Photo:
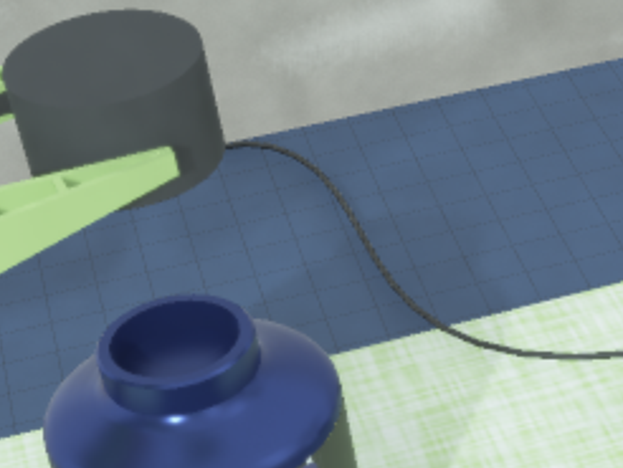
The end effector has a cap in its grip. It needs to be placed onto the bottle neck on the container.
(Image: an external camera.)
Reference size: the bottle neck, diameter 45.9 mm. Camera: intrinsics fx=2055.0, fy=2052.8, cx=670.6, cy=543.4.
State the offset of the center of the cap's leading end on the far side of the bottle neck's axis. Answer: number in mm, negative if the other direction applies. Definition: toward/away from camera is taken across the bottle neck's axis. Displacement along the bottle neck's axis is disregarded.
0.1
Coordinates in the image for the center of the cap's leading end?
(129, 159)
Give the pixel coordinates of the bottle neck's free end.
(174, 338)
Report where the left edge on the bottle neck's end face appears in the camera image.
(98, 355)
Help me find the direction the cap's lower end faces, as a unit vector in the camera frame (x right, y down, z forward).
[0.05, 0.74, 0.67]
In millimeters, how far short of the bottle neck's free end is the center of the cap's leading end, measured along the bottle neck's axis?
59.3 mm
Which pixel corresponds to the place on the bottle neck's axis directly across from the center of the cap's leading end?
(127, 160)
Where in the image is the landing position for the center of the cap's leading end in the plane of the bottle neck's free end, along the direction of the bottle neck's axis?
(176, 337)
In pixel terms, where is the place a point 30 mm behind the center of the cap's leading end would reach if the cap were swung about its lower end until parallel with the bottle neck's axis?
(103, 59)
